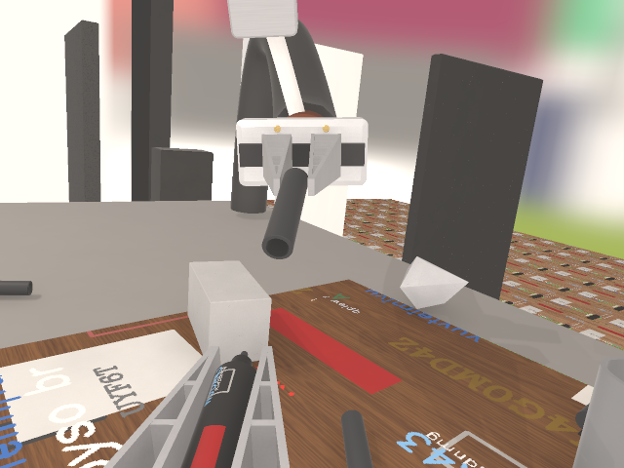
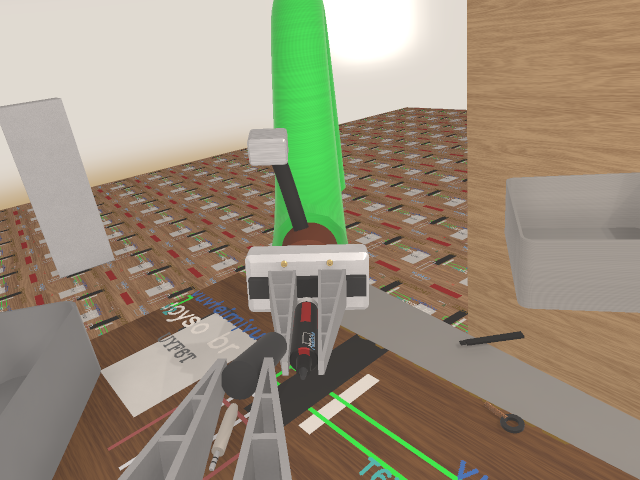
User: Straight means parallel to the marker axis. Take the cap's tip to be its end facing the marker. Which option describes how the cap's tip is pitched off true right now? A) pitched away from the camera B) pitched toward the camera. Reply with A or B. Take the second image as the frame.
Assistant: A

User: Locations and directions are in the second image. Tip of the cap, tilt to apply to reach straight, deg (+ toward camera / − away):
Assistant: 18°

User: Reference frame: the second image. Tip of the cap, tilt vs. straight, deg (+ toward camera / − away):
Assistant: -18°

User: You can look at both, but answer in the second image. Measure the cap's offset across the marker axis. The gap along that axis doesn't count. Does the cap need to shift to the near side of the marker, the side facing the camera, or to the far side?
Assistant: far

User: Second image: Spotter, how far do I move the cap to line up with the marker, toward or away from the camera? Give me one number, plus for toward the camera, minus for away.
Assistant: -31.9 mm

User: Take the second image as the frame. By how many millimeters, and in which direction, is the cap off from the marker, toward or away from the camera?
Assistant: 31.9 mm toward the camera

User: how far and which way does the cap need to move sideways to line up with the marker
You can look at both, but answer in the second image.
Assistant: 16.0 mm right

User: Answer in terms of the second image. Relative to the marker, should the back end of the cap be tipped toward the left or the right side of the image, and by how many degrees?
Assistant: Toward the right side, 8 degrees

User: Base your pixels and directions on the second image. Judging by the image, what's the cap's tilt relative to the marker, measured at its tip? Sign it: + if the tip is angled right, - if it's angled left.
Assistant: 8°

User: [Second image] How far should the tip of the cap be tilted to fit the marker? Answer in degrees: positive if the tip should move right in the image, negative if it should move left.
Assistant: -8°
